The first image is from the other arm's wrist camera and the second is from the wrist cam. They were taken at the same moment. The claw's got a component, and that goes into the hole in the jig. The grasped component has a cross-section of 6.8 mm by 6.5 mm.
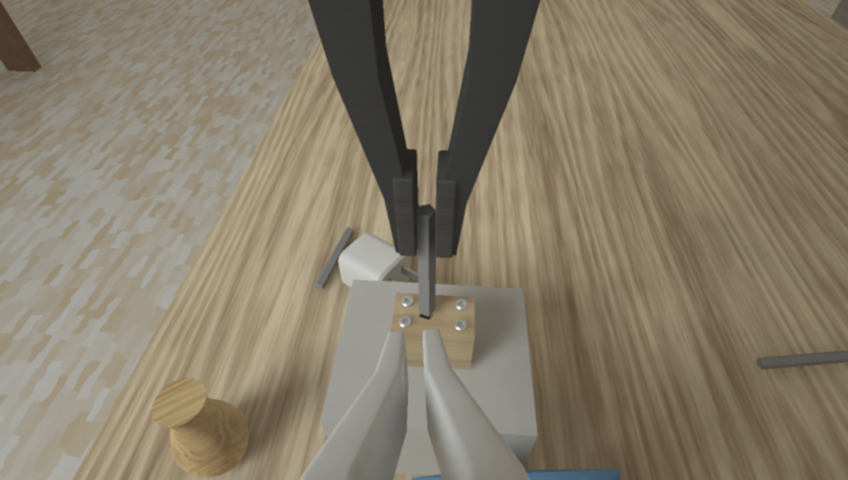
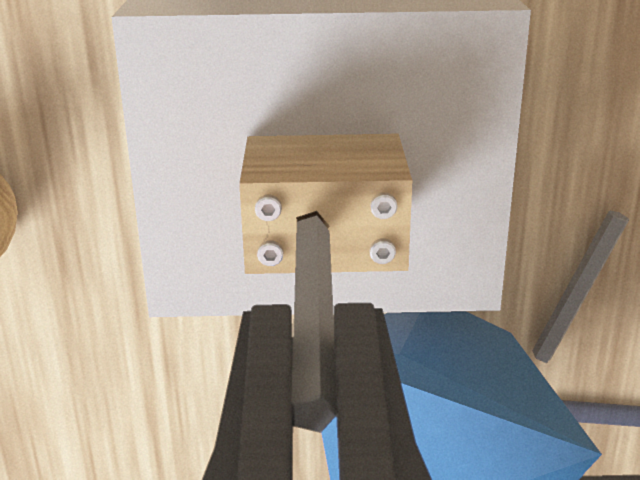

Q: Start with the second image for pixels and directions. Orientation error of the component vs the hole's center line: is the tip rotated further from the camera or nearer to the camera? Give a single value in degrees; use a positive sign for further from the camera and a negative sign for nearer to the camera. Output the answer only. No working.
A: 0

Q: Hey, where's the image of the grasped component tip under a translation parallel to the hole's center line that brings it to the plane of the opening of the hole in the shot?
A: (311, 226)

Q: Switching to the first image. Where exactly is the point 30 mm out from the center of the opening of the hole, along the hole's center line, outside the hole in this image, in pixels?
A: (426, 265)

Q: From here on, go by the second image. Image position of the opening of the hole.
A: (311, 226)

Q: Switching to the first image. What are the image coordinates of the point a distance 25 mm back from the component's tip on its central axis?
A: (426, 271)

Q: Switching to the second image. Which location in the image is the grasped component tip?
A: (311, 230)

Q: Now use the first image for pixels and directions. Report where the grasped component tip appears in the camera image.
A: (426, 310)

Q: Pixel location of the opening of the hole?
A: (426, 312)

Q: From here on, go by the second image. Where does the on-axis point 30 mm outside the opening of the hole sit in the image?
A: (313, 306)

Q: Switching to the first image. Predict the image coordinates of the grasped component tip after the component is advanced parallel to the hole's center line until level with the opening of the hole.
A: (426, 312)

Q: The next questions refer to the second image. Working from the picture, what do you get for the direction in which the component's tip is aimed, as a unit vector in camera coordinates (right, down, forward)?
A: [-0.01, -0.46, 0.89]

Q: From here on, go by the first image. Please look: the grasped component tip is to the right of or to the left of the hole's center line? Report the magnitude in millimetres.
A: 0.0 mm
